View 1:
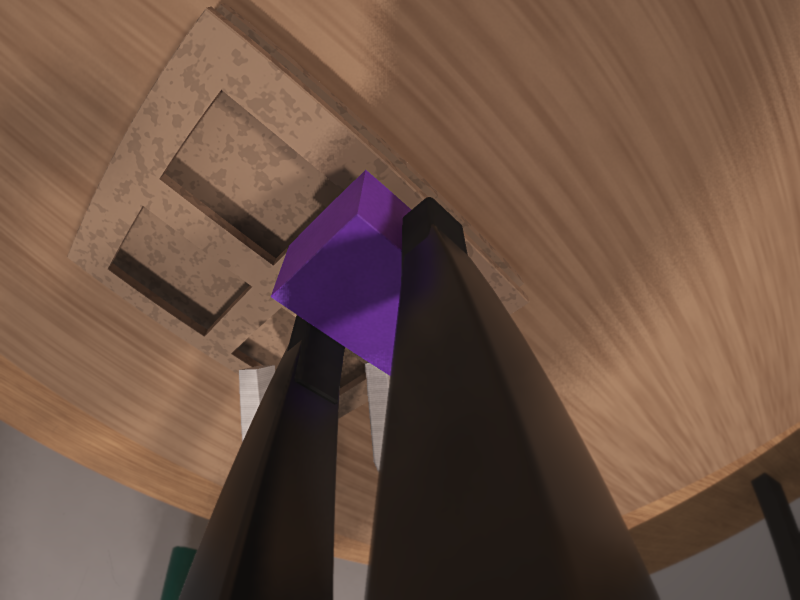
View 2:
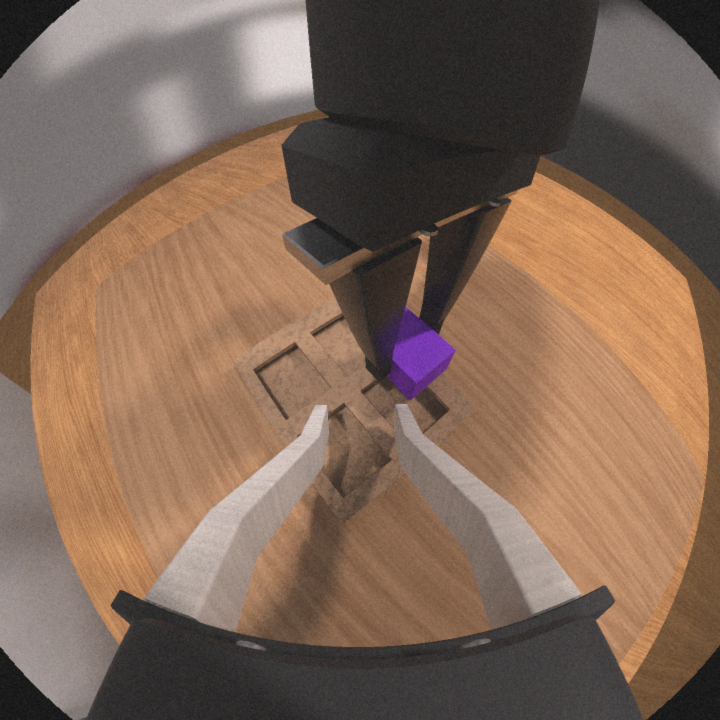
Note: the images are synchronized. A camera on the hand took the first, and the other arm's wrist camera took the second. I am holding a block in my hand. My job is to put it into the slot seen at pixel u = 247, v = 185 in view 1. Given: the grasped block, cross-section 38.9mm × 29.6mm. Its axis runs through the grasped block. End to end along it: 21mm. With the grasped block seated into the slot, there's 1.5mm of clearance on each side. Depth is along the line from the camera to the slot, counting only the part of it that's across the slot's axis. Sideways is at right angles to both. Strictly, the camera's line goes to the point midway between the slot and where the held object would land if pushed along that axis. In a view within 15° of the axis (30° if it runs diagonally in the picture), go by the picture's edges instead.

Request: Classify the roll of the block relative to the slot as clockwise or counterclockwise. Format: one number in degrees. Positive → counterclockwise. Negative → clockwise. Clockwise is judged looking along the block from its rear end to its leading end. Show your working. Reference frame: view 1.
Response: Across its leading end, its midline runs from (324, 209) to (433, 296)
Matched to the slot, that would run from (325, 208) to (432, 297)
So it's rolled about 1° counterclockwise
Answer: 1

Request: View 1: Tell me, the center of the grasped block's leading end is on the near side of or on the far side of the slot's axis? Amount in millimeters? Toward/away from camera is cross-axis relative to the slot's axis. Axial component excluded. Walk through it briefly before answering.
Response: View 1: leading end at (382, 255), slot at (247, 185)
View 2: leading end at (405, 361), slot at (348, 339)
Let g be the gap along the axis, d the offset away from view 1's camera, and s the offset to the right in view 1
s ≈ 39.3 mm
In view 1 it looks -3.8 mm out along the axis: 0.53 g + 0.81 d - 0.26 s = -3.8
In view 2 it looks -15.4 mm out along the axis: 0.57 g - 0.69 d - 0.45 s = -15.4
Solving: g = 7.6 mm, d = 3.0 mm
Answer: 3.0 mm to the far side

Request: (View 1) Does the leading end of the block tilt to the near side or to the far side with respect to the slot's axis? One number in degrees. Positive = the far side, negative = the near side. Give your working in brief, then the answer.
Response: Leading end at (382, 255)
20 mm back along its center line: (378, 306)
If it were straight, that would be at (378, 306)
The difference has a component of 0.0 px to the near side
At about 3.46 px/mm, that's 0.0 / 3.46 = 0.0 mm
Its rear end leans asin(0.0 / 20) = 0° that way
Answer: 0

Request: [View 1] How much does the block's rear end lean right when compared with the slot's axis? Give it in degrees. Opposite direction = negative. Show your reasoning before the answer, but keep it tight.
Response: Leading end at (382, 255)
20 mm back along its center line: (378, 306)
If it were straight, that would be at (378, 306)
The difference has a component of 0.0 px left
At about 4.39 px/mm, that's 0.0 / 4.39 = 0.0 mm
Its rear end leans asin(0.0 / 20) = 0° that way
Answer: 0

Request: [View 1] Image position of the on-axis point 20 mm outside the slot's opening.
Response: (222, 224)

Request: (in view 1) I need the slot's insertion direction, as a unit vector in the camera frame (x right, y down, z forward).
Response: [0.01, -0.64, 0.77]

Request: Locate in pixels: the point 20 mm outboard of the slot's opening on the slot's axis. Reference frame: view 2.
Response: (346, 320)

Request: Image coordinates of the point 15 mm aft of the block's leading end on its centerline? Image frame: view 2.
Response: (408, 347)

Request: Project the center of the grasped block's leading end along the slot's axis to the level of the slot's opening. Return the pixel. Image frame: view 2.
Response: (403, 367)

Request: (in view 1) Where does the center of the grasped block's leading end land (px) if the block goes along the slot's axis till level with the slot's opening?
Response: (383, 239)
